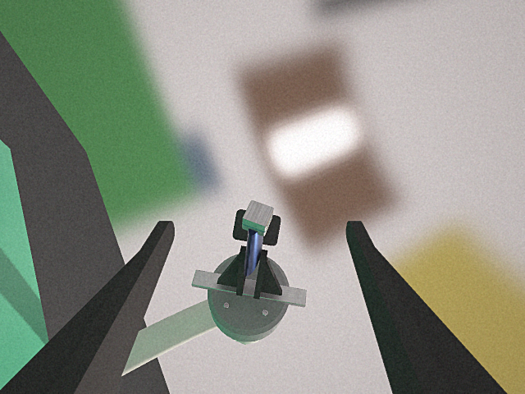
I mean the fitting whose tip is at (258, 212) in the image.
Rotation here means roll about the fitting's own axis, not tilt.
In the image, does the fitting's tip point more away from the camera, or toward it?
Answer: Toward
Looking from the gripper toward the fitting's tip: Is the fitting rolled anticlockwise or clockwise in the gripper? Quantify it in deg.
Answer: 11° anticlockwise
